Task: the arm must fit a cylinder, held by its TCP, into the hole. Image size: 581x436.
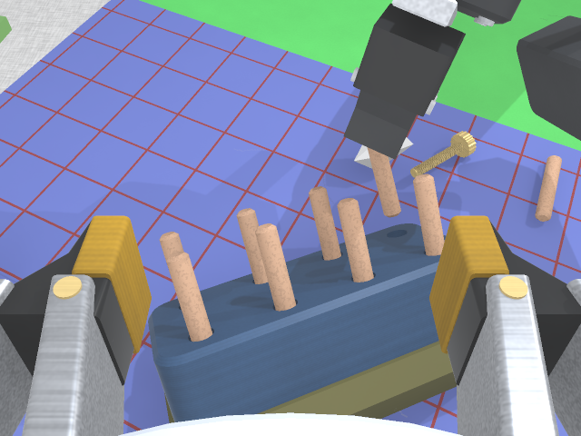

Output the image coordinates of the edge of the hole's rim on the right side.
[407, 231]
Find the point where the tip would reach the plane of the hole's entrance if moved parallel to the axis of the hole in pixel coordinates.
[396, 233]
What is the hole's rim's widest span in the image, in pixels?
22 px
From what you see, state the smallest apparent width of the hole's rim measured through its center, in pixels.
7 px
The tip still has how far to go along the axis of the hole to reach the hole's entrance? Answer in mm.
7 mm
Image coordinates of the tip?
[393, 215]
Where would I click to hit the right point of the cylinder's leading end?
[398, 213]
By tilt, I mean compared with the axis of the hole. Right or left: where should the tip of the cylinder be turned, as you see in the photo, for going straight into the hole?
left
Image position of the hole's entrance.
[396, 233]
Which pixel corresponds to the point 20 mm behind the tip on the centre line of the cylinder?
[380, 164]
